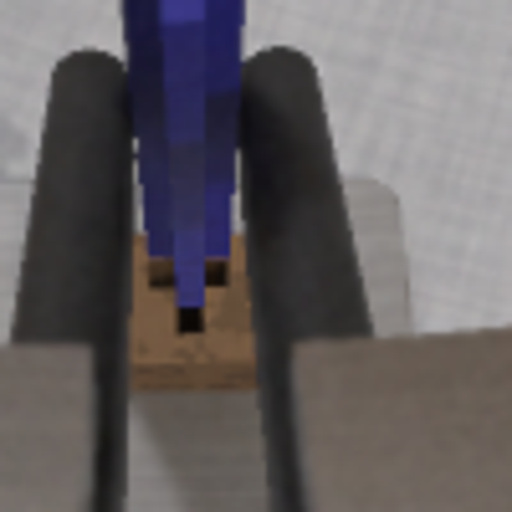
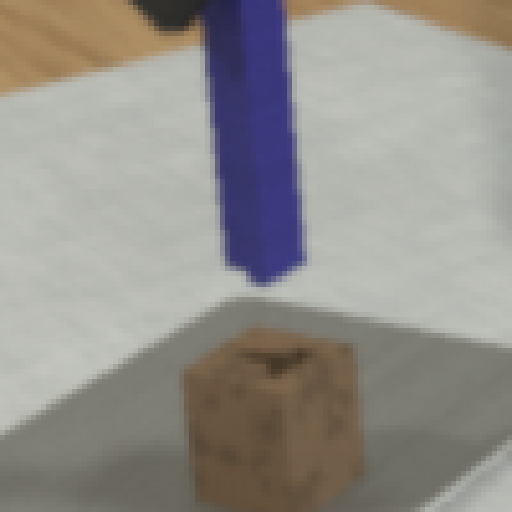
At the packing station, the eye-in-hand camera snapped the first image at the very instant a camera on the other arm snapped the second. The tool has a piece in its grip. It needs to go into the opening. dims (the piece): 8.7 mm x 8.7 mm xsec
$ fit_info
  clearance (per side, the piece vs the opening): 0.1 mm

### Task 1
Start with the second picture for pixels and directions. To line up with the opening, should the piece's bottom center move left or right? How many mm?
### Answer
0 mm
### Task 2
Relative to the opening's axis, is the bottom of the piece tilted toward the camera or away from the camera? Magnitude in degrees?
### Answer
0°
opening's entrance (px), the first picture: (189, 297)
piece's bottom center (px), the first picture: (189, 270)
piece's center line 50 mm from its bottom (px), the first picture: (185, 102)
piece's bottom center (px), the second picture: (259, 269)
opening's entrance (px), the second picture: (268, 357)
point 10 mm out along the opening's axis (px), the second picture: (261, 286)
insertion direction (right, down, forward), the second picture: [0.08, 0.91, 0.41]
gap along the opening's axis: 12 mm
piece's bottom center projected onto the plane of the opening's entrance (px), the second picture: (267, 358)
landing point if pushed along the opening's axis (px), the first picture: (190, 298)
